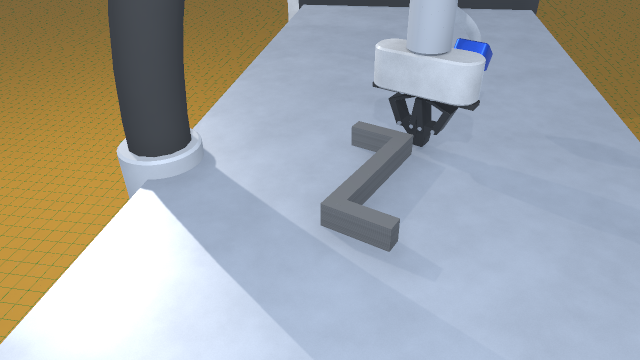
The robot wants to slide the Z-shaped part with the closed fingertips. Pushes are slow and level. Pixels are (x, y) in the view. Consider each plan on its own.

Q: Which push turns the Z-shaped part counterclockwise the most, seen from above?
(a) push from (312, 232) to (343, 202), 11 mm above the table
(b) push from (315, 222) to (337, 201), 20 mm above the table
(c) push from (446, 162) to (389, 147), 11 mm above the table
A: (c)

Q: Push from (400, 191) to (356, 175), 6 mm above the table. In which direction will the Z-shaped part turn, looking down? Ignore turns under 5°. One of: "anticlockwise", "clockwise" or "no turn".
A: no turn

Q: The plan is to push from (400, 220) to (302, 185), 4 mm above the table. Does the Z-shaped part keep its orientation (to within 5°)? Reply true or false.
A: false
